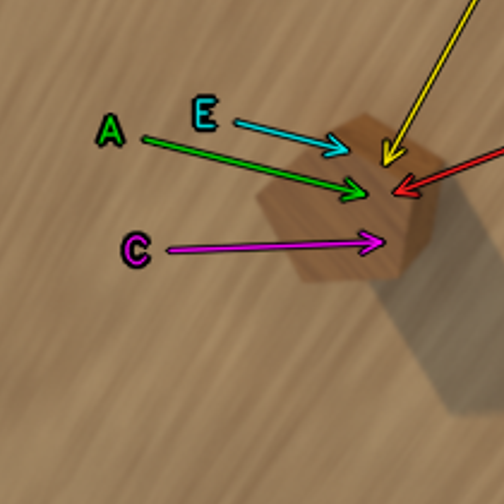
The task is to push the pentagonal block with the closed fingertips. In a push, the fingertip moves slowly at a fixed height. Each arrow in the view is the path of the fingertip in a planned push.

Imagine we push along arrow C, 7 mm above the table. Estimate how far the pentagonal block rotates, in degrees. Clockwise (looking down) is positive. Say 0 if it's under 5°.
-40
